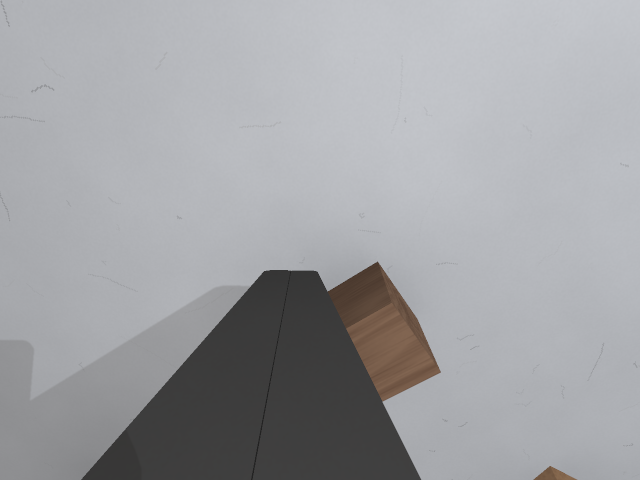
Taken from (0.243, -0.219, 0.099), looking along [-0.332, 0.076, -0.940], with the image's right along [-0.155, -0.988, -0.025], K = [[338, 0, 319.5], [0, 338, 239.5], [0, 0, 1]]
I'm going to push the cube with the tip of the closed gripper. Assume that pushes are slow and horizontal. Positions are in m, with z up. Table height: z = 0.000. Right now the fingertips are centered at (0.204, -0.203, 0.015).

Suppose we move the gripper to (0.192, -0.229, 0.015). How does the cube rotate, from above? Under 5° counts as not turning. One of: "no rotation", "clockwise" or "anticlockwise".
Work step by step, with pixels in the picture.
The push goes from (291, 275) to (391, 302).
In the picture, it goes mostly right.
The center of mass is at (369, 332). Projected to the push's height, it's at (370, 338).
The push's line passes above the center of mass.
Pushing right, above the center of mass, turns it clockwise.
Answer: clockwise
